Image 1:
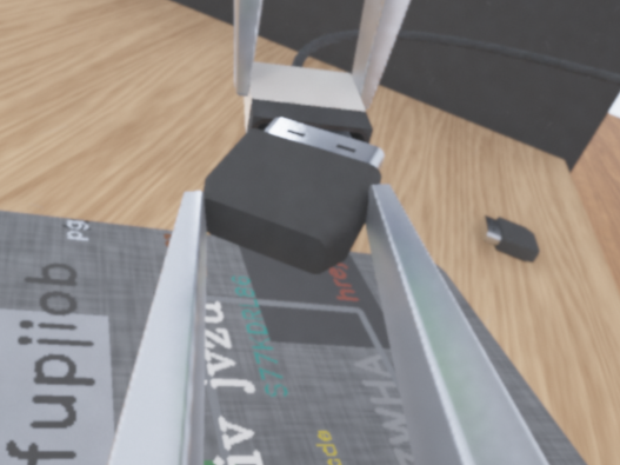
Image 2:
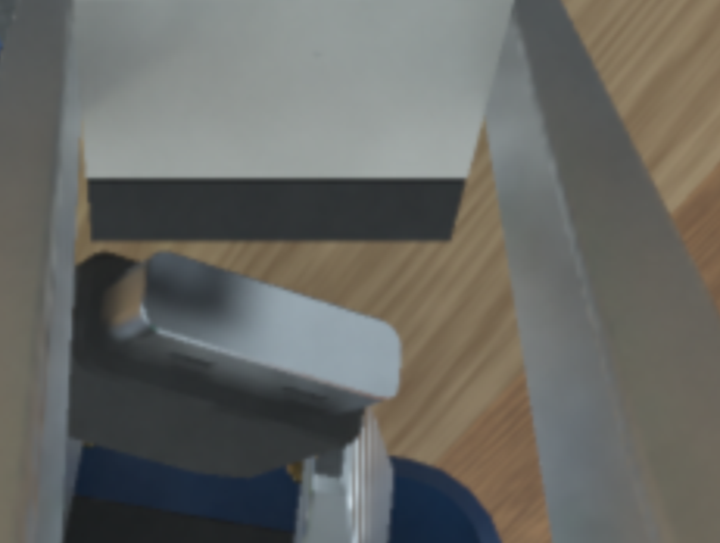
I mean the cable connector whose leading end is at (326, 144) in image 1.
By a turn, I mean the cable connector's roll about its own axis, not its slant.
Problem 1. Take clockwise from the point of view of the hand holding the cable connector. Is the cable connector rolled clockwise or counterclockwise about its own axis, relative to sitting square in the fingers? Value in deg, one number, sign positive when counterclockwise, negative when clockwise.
-3
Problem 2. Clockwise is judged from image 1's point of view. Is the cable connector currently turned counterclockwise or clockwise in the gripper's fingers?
Clockwise
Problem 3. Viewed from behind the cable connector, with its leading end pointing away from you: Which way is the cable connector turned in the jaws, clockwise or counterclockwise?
Clockwise
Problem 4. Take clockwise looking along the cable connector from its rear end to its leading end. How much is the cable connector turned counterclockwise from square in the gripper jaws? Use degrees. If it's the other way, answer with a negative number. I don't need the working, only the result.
-3
